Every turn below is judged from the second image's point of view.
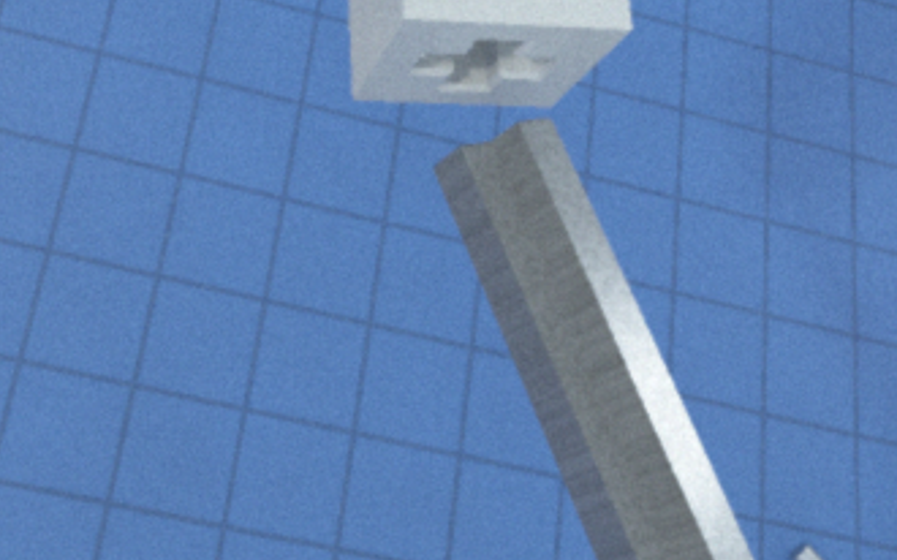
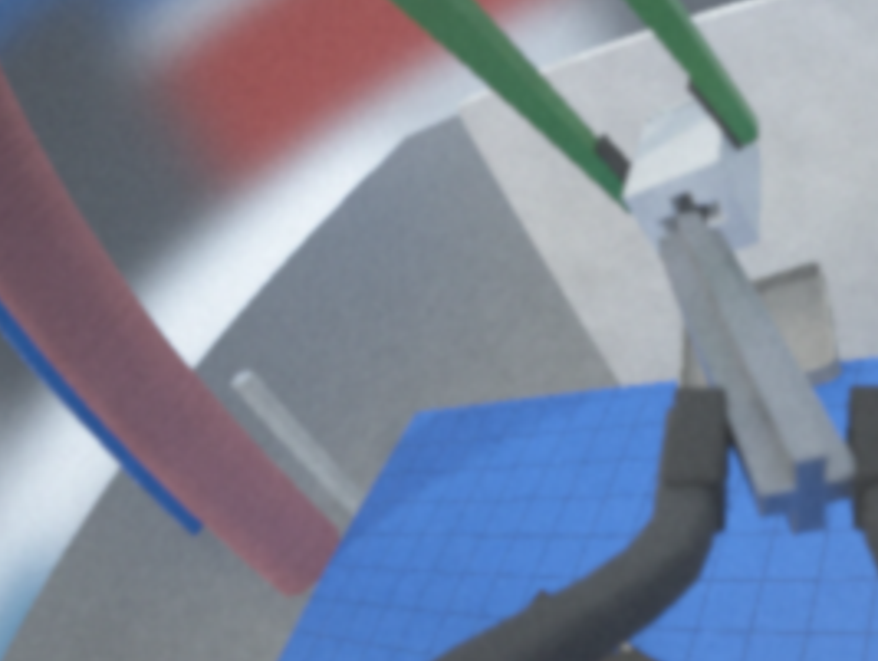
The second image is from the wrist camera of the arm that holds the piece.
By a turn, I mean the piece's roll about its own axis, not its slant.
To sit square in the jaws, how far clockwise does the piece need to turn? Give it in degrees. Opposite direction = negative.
0
